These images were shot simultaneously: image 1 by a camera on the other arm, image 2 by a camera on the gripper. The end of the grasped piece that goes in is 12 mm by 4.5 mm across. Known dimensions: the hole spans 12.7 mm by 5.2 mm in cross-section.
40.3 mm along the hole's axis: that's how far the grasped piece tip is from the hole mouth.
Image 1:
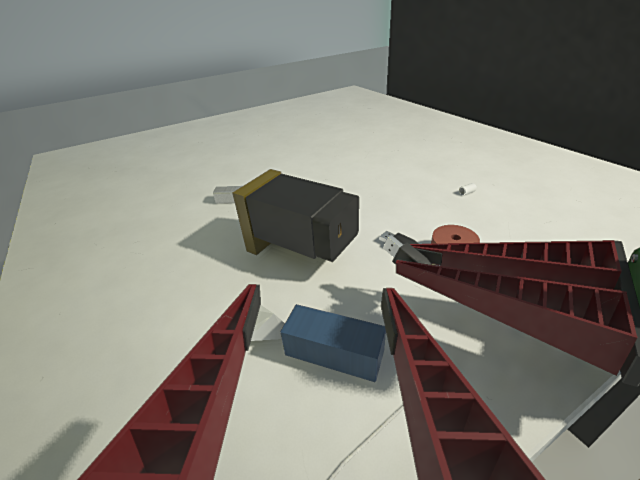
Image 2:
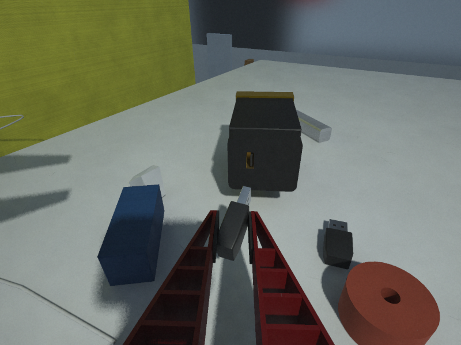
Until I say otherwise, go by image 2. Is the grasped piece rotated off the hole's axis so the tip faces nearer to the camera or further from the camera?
Nearer
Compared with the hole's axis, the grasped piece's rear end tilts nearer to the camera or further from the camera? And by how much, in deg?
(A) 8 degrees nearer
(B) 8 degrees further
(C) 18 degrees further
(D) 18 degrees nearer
C
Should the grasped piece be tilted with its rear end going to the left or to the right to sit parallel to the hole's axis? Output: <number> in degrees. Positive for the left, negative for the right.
-13
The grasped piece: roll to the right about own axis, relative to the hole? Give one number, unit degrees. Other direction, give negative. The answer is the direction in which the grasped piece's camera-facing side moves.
2
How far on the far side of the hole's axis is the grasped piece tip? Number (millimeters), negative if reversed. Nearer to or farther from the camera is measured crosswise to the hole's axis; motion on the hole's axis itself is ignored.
-3.2
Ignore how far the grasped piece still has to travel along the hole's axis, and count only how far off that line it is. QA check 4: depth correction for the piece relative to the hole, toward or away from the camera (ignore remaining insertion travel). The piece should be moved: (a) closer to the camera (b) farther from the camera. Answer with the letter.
b
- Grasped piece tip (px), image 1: (386, 241)
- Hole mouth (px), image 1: (339, 230)
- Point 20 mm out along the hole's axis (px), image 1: (362, 237)
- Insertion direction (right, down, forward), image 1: [-0.84, -0.29, 0.46]
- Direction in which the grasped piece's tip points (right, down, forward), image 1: [-0.67, -0.63, 0.40]
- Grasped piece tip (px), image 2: (247, 193)
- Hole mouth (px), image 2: (249, 160)
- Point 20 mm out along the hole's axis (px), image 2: (248, 177)
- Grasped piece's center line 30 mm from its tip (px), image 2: (229, 241)
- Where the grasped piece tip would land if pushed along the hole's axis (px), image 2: (250, 156)
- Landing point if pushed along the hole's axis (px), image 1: (339, 226)
